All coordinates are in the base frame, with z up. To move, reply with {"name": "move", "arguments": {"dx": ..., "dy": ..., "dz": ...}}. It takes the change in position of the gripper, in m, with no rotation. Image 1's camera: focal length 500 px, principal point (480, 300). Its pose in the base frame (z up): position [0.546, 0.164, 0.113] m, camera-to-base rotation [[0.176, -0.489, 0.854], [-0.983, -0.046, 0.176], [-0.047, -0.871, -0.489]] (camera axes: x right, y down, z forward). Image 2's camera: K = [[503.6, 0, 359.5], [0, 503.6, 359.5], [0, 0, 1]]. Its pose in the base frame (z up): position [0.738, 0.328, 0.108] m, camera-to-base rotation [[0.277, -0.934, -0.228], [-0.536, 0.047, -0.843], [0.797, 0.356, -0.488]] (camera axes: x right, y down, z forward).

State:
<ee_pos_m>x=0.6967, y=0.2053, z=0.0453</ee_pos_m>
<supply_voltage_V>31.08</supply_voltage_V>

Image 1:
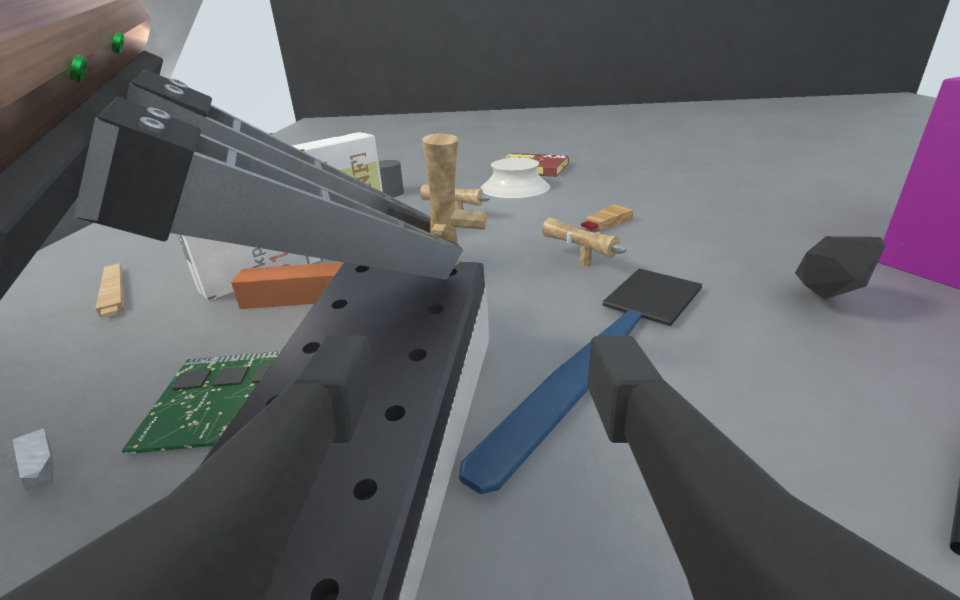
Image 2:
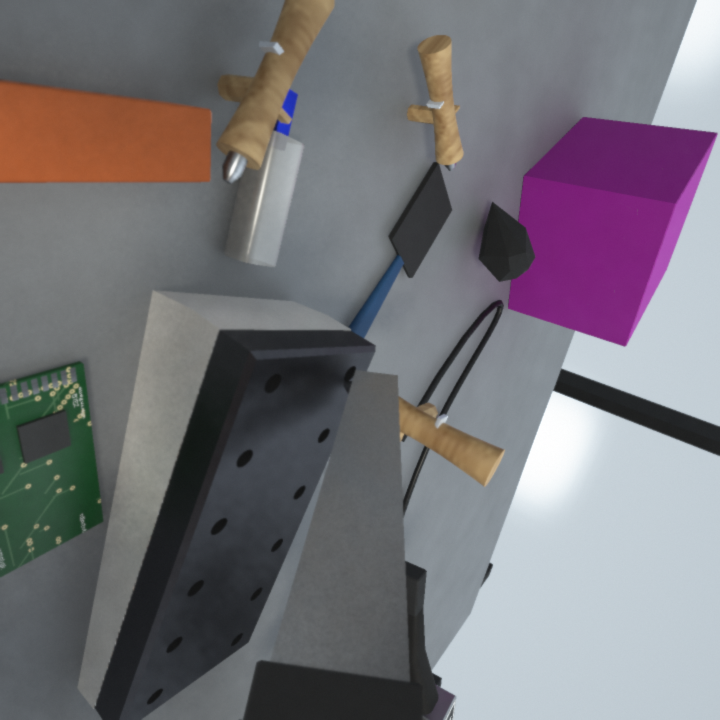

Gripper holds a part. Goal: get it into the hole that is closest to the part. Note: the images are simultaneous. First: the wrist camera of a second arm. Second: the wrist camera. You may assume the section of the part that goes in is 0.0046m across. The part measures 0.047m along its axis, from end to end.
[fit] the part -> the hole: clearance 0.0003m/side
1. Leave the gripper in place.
{"name": "move", "arguments": {"dx": 0.0000, "dy": 0.0000, "dz": 0.0000}}

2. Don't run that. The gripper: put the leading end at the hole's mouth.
{"name": "move", "arguments": {"dx": 0.0030, "dy": -0.0011, "dz": -0.0001}}
